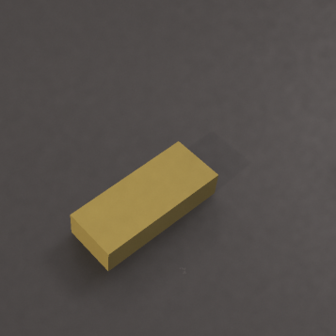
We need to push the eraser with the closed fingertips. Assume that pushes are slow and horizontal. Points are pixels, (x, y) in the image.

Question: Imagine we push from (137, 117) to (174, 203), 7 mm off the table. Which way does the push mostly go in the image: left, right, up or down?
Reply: down

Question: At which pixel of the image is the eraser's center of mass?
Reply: (144, 203)

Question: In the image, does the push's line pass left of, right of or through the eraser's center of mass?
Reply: Right of it

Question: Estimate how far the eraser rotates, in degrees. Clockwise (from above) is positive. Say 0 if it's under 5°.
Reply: 51
